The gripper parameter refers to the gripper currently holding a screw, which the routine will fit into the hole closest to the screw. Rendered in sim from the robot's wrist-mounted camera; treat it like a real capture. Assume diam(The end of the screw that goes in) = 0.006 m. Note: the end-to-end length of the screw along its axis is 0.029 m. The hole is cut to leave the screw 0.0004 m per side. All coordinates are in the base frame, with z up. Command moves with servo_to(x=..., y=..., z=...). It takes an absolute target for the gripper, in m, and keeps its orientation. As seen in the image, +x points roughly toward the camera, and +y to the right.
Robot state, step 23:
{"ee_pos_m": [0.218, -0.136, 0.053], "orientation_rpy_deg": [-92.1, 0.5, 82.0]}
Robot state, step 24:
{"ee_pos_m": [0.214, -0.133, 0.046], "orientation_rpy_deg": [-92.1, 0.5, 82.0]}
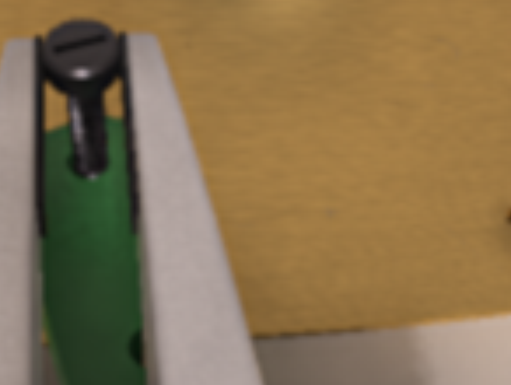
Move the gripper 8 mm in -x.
servo_to(x=0.206, y=-0.133, z=0.046)
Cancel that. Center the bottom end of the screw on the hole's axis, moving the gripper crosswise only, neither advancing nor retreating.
servo_to(x=0.213, y=-0.134, z=0.046)
